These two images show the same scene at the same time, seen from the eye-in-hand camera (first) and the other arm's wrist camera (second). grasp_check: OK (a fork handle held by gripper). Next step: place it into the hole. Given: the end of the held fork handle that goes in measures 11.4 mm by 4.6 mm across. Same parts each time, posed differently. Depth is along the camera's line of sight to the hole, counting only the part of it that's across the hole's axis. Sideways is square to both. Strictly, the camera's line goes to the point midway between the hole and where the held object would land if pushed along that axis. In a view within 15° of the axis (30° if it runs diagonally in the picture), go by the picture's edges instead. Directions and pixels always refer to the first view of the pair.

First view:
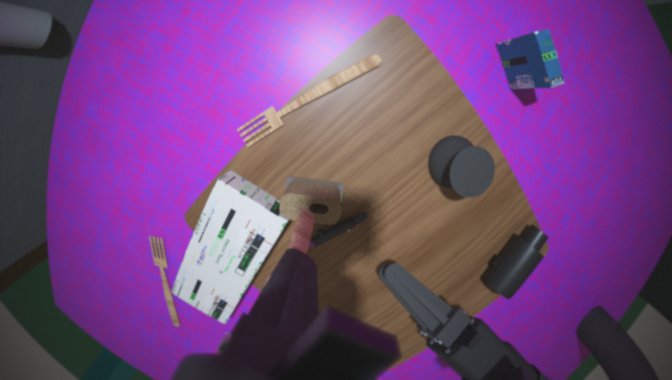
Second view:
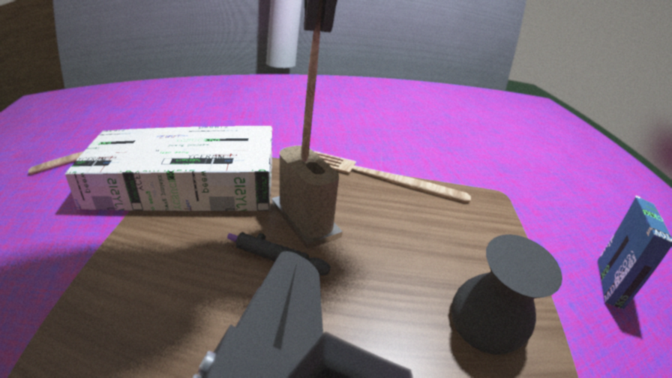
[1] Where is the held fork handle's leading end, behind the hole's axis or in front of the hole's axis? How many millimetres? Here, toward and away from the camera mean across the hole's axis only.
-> behind, 3.6 mm
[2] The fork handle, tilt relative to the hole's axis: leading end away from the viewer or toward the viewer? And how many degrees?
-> away, 2.5°
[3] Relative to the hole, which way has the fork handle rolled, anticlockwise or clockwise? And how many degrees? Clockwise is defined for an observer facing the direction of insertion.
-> clockwise, 28.6°
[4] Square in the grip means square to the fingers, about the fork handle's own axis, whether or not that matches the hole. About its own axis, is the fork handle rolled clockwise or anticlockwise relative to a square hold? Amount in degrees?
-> clockwise, 4.2°
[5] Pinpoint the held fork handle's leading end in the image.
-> (308, 212)
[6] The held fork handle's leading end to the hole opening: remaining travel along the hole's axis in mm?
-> 3.0 mm

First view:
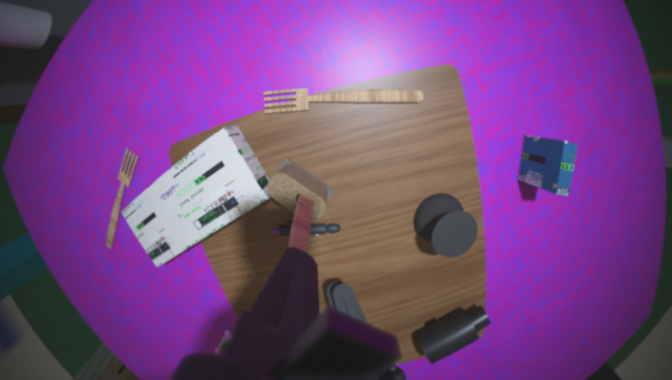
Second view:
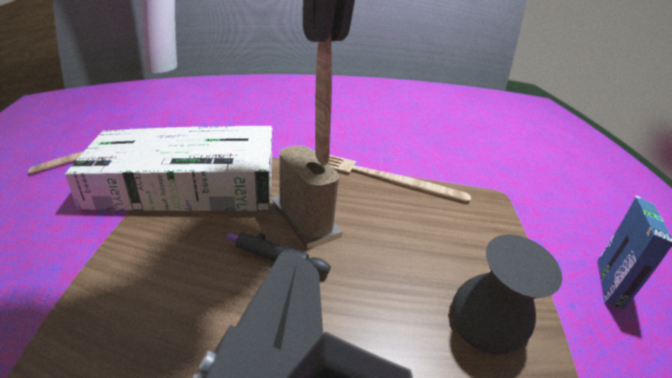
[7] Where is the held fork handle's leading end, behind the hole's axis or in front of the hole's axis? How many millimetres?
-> in front, 4.8 mm
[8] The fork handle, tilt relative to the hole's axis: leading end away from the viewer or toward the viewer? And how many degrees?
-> toward, 8.8°
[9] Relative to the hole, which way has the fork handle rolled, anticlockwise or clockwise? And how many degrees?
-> anticlockwise, 2.7°
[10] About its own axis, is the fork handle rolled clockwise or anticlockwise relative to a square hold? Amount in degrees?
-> anticlockwise, 0.4°
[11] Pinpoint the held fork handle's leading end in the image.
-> (306, 196)
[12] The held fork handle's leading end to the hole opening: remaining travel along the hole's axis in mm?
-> 2.2 mm

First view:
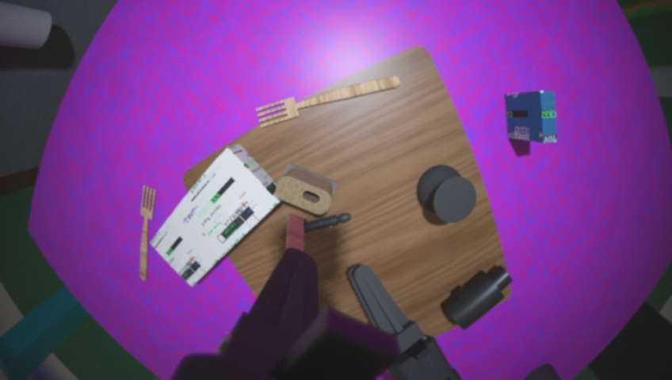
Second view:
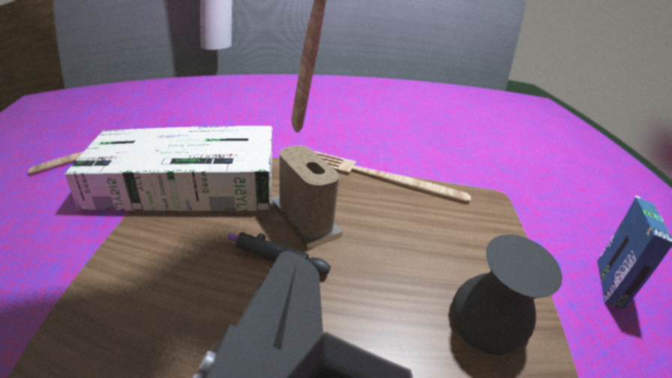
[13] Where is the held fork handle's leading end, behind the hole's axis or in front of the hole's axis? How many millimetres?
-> behind, 10.7 mm
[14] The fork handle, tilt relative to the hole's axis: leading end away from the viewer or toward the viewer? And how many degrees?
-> away, 3.8°
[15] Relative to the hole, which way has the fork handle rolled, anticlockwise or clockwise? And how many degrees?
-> clockwise, 9.5°
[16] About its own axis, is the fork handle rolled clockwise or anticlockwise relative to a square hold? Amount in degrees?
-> clockwise, 0.2°
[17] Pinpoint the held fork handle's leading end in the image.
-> (296, 215)
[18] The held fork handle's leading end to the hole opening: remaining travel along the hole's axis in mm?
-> 24.0 mm

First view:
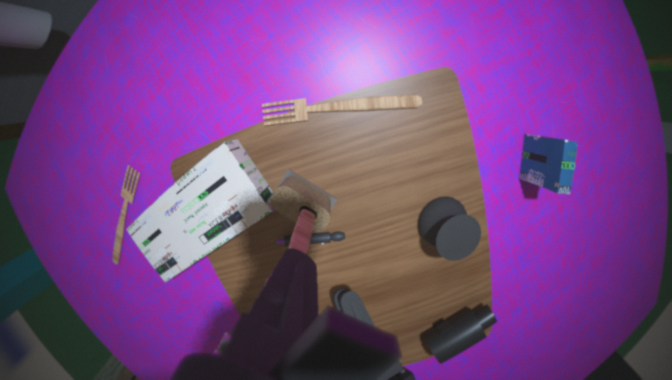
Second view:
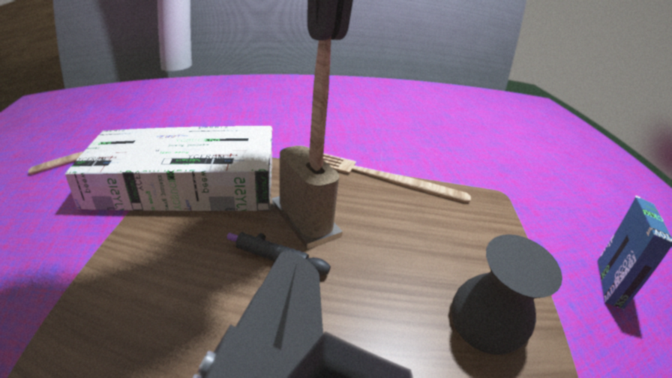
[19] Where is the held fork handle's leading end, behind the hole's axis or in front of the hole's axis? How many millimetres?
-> 0.0 mm
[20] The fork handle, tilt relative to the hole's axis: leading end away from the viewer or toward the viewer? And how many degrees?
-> 0.0°
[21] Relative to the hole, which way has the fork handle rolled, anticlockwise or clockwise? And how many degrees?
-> 0.0°
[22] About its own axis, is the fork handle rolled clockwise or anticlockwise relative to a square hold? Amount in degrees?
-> 0.0°
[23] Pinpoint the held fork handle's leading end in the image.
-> (308, 212)
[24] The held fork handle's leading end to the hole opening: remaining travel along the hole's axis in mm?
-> 0.2 mm

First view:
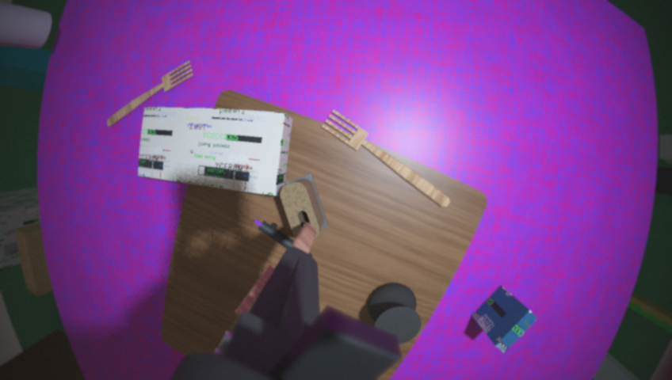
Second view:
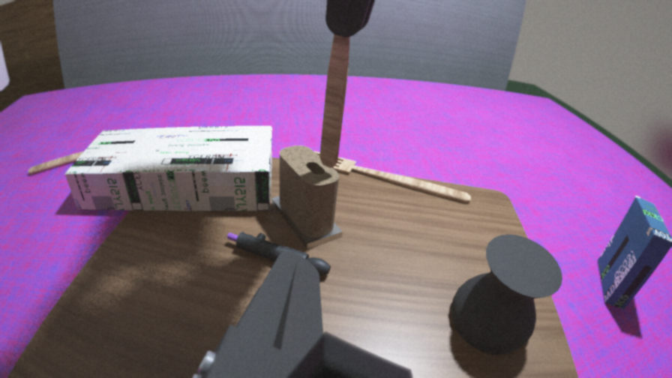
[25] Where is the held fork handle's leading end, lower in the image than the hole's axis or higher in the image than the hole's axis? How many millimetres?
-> lower, 5.1 mm
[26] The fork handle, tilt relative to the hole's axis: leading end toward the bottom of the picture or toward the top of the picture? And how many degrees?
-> down, 0.3°
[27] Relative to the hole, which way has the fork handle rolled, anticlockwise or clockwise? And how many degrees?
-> anticlockwise, 24.0°
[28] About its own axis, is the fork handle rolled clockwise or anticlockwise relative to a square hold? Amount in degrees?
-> clockwise, 15.5°
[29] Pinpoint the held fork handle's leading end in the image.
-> (311, 227)
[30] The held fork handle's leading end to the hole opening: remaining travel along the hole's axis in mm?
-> 4.2 mm
